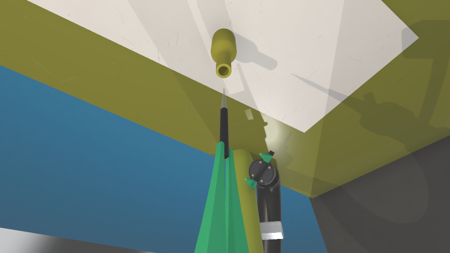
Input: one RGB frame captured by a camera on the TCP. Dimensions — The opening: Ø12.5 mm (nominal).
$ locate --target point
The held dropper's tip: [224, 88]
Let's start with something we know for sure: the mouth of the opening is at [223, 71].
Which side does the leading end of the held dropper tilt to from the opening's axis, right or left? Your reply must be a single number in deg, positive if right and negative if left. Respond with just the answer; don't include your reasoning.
-0.2

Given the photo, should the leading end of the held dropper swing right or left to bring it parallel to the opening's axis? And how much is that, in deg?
right, 0.2°

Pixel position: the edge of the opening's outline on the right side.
[228, 71]

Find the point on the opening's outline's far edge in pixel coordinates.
[223, 75]

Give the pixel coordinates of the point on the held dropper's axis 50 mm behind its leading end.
[224, 120]

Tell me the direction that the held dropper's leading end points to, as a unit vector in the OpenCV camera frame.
[-0.01, -0.69, 0.73]

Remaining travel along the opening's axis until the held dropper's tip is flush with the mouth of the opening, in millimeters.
Hard to tell at this size: probably 24 to 49 mm. A closer look would help.

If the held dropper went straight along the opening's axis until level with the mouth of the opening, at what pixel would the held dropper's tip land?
[224, 70]
